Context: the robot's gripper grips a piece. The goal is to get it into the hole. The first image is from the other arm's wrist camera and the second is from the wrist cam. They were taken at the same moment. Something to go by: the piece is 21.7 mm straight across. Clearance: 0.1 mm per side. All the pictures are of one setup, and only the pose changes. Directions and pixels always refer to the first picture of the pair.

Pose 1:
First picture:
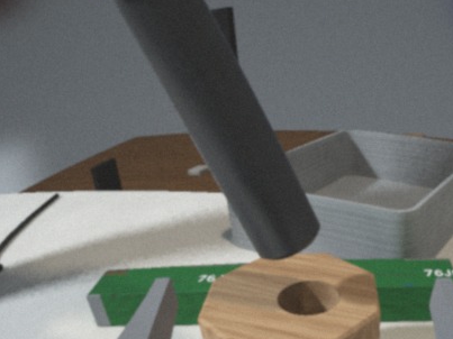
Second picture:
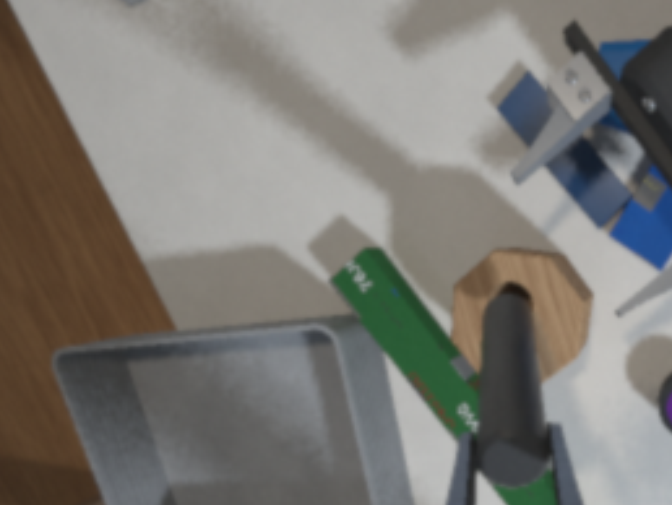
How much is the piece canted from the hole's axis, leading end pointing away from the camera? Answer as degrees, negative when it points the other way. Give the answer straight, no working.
-1.7
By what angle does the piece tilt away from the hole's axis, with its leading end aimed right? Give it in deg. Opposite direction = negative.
20.7

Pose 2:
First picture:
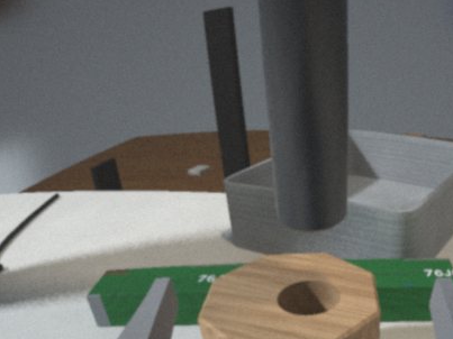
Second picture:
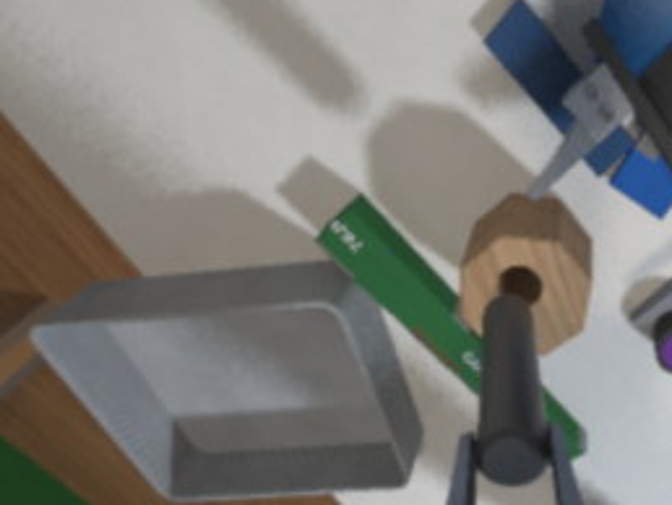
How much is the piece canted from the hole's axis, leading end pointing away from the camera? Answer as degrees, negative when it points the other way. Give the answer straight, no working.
10.0
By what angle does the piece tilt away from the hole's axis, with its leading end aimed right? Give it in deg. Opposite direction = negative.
-1.1

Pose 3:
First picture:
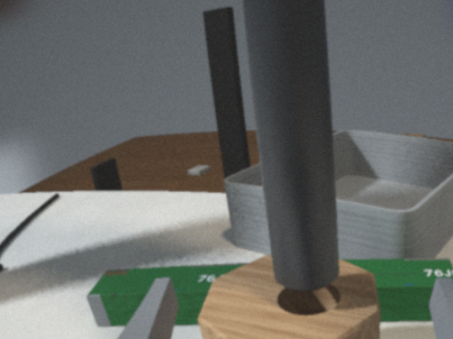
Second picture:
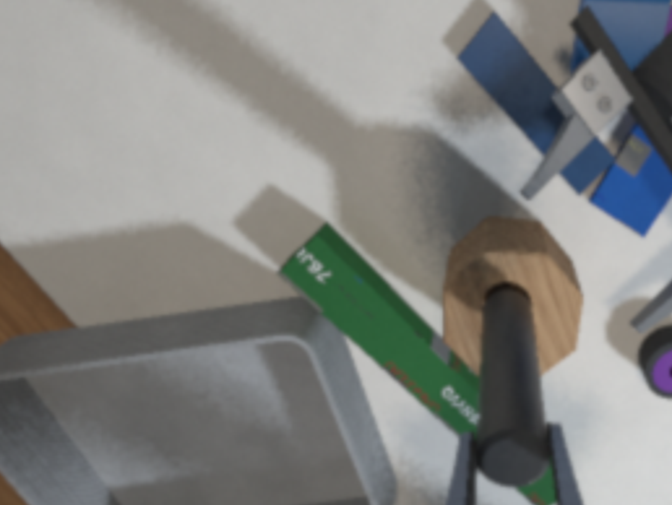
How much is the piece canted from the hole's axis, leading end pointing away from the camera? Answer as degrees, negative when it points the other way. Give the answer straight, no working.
-0.3
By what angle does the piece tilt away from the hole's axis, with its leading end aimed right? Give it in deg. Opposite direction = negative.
0.3

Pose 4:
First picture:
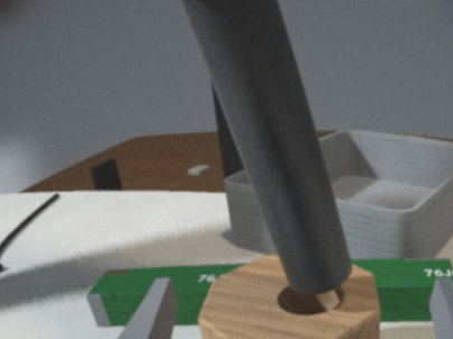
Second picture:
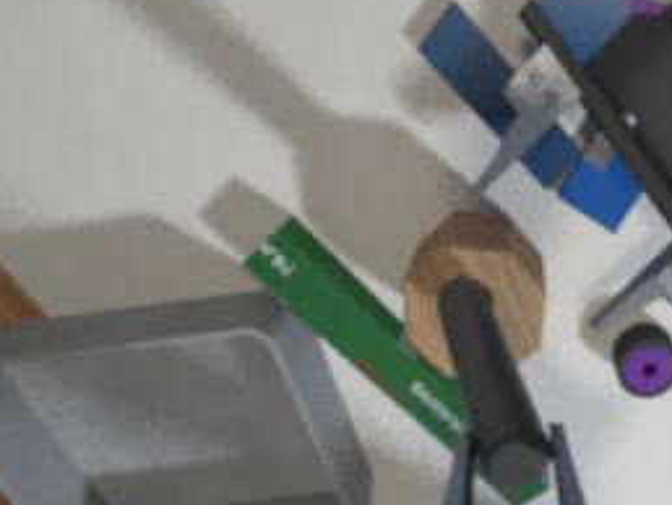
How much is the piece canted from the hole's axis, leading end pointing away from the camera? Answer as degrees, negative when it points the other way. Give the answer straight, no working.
7.2
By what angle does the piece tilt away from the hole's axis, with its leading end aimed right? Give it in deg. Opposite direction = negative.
11.4

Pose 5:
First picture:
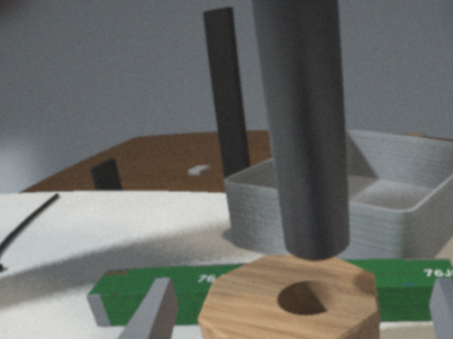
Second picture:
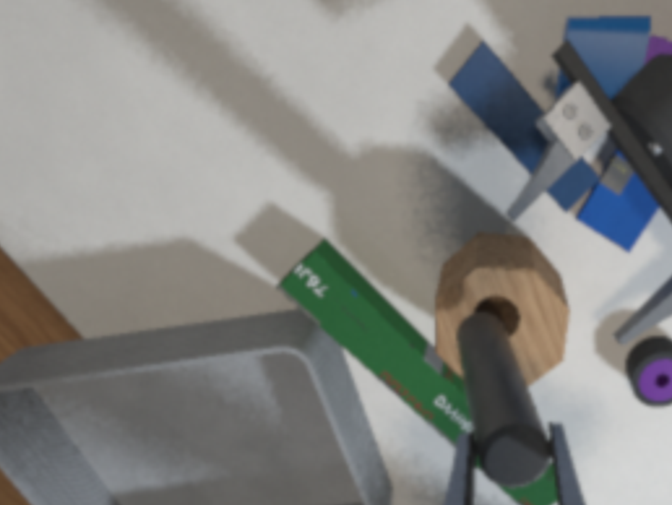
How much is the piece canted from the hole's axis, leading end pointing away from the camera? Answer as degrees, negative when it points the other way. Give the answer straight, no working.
8.4
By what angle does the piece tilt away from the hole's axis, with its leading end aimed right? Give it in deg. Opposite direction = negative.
1.2

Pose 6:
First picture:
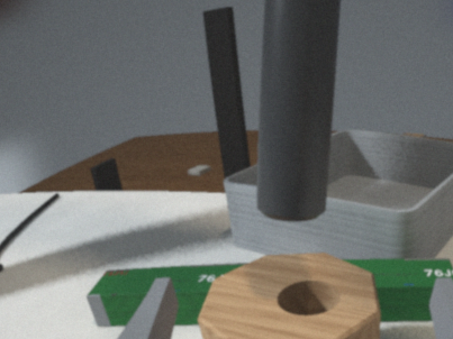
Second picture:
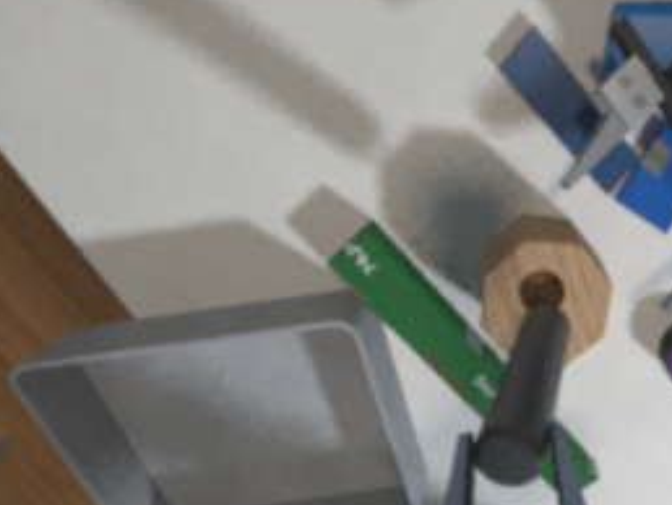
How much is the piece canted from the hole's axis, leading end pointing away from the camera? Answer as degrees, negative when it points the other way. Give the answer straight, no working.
-6.3
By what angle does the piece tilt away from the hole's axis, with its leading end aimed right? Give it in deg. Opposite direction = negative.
-7.4
